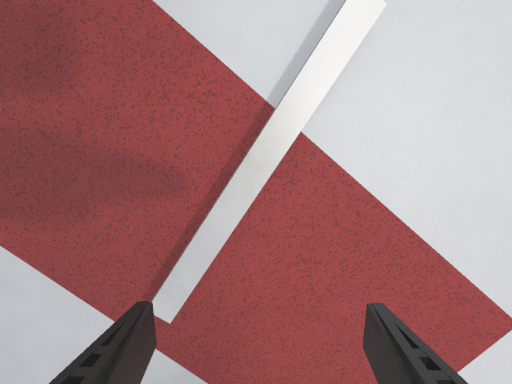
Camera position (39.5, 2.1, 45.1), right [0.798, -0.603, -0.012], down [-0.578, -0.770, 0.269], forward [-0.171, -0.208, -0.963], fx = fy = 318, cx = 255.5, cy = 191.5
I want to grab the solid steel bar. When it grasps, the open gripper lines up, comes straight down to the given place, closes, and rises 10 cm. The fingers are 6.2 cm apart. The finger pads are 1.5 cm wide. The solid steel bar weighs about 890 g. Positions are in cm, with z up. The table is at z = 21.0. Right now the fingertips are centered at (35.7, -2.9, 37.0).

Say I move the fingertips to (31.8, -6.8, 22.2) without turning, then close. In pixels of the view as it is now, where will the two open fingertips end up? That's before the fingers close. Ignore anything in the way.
(210, 257) and (288, 257)

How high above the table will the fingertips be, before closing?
1.2 cm

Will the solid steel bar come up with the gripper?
No
